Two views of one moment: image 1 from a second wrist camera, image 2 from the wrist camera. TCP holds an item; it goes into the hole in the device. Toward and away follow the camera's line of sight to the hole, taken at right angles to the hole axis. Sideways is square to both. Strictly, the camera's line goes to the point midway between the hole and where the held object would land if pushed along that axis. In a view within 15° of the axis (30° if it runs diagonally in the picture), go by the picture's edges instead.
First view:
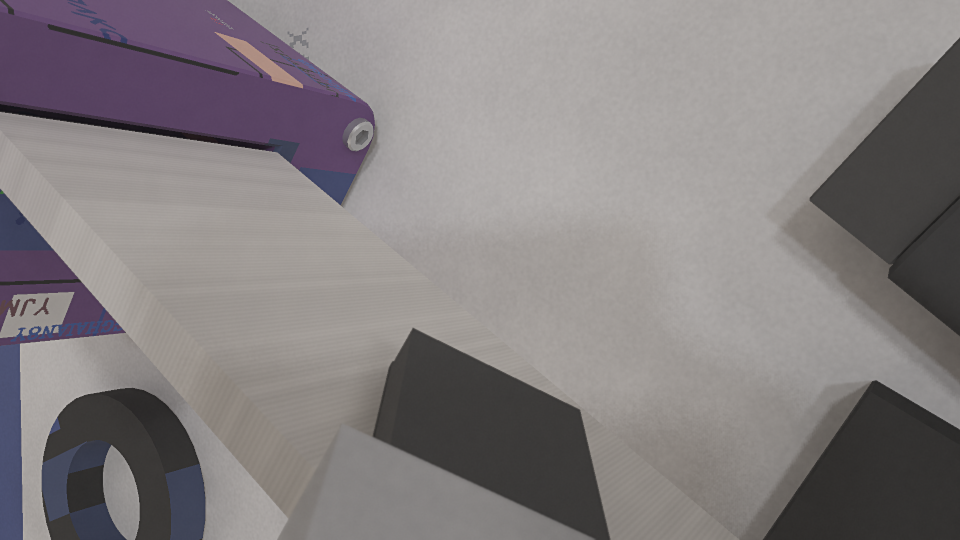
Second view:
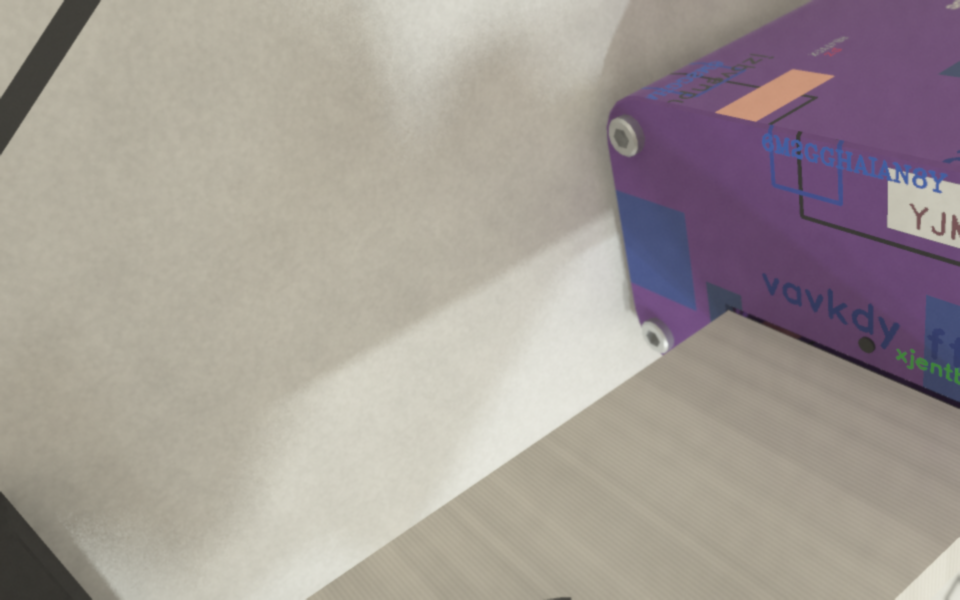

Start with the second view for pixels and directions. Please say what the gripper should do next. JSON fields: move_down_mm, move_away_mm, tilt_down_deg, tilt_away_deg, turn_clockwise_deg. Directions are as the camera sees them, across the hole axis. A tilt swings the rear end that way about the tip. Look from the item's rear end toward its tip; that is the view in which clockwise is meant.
{"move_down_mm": 0.1, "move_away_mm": 0.2, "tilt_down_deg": 0, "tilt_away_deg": 0, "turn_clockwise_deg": 0}
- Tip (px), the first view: (148, 151)
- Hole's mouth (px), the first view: (148, 148)
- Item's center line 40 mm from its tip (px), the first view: (351, 341)
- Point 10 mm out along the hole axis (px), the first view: (192, 190)
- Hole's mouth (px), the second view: (868, 385)
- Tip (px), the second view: (867, 385)
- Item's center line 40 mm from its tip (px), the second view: (617, 584)
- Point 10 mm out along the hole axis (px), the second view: (813, 429)
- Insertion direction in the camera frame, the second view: [0.79, -0.47, 0.40]
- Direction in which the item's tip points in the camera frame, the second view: [0.79, -0.47, 0.39]
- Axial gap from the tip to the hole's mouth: 0.0002 m
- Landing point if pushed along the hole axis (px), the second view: (868, 384)
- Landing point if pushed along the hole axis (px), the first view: (147, 150)
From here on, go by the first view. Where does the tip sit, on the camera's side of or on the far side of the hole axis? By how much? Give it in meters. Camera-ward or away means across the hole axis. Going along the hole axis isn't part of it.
Far side, 0.0001 m
